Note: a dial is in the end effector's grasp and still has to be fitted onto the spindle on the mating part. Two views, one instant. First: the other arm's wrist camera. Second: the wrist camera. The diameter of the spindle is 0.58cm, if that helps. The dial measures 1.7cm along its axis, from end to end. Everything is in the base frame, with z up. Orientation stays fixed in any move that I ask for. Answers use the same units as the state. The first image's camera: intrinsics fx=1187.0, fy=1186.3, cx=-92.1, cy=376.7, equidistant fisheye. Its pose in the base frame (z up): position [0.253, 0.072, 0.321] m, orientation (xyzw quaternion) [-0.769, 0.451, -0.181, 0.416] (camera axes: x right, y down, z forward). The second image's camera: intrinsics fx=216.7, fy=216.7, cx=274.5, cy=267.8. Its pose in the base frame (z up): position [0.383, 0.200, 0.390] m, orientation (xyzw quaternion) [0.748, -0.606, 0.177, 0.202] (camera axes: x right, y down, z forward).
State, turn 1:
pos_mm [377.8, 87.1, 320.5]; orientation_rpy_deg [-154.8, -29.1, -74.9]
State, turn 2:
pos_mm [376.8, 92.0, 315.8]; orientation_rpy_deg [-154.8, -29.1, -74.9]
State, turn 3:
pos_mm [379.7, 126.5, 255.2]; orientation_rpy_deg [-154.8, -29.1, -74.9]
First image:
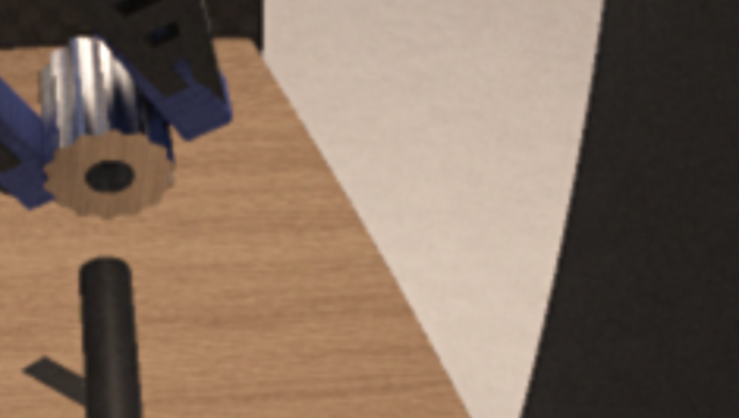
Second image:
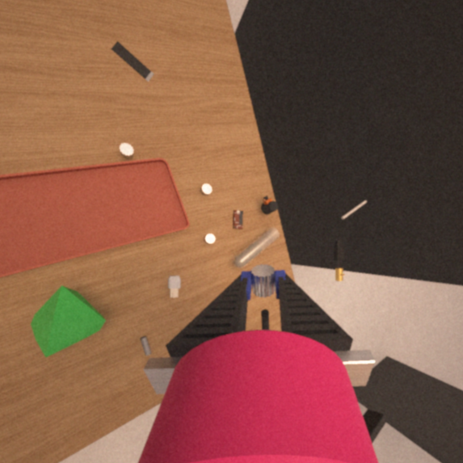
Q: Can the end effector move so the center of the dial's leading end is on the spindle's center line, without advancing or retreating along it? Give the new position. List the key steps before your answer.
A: Now at [379.7, 126.5, 255.2]
Move by [-1.8, 1.0, 3.0]
x: 379.7 - 1.8 = 377.9
y: 126.5 + 1.0 = 127.5
z: 255.2 + 3.0 = 258.2
So: [377.9, 127.5, 258.2]
